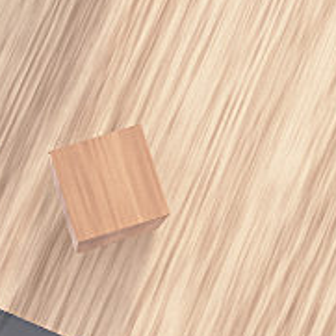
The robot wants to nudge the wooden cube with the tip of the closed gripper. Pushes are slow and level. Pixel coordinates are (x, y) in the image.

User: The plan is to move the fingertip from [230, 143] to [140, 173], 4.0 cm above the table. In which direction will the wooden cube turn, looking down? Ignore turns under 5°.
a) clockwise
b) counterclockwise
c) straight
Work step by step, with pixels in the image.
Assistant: In the image, it goes mostly left.
The center of mass is at [106, 192]. Projected to the push's height, it's at [108, 184].
The push's line passes through the center of mass.
Pushing left, through the center of mass, slides it with almost no turn.
Answer: c
